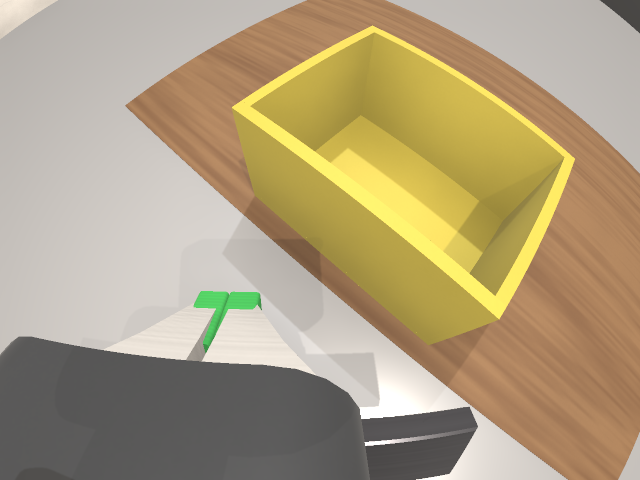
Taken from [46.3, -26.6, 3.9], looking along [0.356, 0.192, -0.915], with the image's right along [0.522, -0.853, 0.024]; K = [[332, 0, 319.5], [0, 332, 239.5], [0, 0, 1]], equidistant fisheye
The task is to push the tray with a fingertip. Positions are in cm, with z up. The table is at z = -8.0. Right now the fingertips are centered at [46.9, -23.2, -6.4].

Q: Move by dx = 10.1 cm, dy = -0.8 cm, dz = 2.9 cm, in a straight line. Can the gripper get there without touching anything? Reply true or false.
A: false
